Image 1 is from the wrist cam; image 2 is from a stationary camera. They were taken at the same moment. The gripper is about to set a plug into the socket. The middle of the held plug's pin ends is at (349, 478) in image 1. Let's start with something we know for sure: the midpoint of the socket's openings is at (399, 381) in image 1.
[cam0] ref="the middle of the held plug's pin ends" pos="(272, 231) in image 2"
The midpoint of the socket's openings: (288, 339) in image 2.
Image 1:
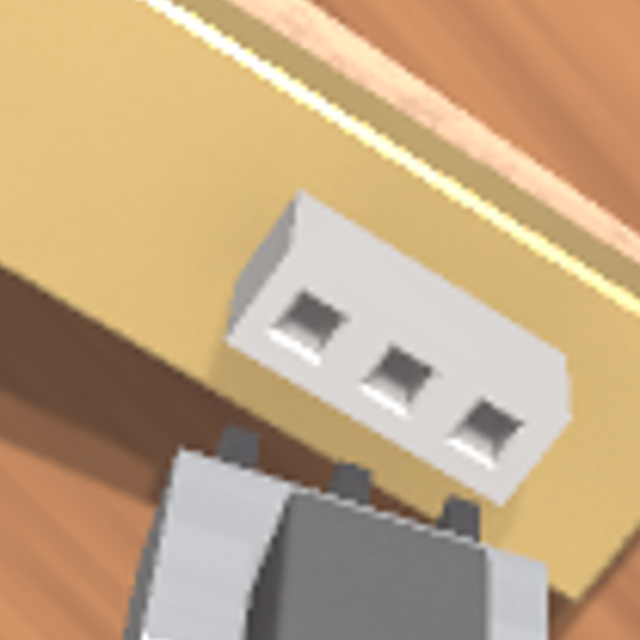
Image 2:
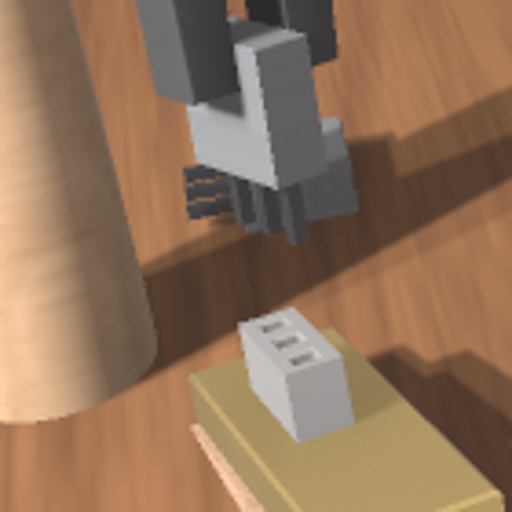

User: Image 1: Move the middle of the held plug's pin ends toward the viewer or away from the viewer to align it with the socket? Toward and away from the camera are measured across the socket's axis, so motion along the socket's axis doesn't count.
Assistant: Away

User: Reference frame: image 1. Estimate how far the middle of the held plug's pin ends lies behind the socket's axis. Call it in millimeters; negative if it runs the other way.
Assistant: -2

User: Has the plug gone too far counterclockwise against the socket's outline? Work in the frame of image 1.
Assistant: Yes
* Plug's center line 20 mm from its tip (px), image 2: (251, 107)

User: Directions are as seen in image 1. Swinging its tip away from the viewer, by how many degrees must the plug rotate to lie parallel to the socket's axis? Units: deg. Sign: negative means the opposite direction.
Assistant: +2.2
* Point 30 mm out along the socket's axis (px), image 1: (389, 585)
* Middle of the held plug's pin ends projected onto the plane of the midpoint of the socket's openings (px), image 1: (359, 356)
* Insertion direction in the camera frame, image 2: [0.16, 0.97, 0.18]

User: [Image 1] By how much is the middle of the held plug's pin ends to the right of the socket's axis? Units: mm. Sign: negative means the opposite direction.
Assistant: -3
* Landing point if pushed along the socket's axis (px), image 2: (295, 347)
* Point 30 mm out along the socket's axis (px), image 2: (252, 159)

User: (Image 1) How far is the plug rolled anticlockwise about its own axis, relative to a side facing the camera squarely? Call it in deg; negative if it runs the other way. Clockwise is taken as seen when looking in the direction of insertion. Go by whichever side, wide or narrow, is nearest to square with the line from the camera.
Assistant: -14.7

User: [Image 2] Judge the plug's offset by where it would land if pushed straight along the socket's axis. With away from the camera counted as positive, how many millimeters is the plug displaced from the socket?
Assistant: -4 mm

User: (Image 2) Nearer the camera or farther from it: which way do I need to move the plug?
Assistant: Farther from it.
